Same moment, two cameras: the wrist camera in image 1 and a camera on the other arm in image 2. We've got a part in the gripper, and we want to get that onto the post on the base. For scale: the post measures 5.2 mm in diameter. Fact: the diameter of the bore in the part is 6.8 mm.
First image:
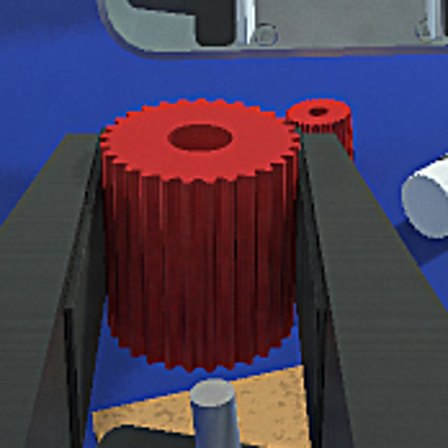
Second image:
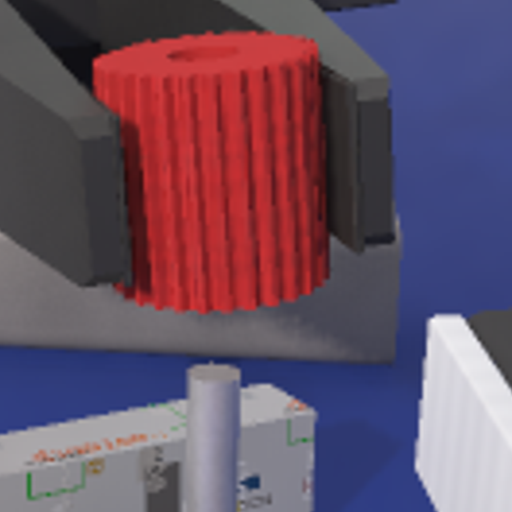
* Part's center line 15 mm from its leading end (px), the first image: (200, 195)
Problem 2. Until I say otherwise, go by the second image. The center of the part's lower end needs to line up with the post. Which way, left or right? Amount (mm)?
0.3 mm left
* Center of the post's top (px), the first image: (212, 392)
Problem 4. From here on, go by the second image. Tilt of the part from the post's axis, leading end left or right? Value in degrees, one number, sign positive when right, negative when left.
+5.2
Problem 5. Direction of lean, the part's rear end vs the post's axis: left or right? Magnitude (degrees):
5.2 deg left
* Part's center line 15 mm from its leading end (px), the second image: (209, 124)
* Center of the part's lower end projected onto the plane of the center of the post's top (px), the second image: (217, 373)
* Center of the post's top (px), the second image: (214, 373)
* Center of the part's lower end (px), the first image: (201, 317)
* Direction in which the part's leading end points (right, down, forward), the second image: [0.11, 0.96, 0.24]
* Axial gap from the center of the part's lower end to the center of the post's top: 10.0 mm
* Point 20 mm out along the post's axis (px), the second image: (219, 174)
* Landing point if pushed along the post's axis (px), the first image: (209, 392)
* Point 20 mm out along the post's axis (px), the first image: (194, 237)
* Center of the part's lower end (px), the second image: (219, 275)
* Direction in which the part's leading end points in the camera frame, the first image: [0.00, 0.92, 0.39]
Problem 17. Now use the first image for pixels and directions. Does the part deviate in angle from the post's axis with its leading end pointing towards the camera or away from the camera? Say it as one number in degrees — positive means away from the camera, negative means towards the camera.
+0.6
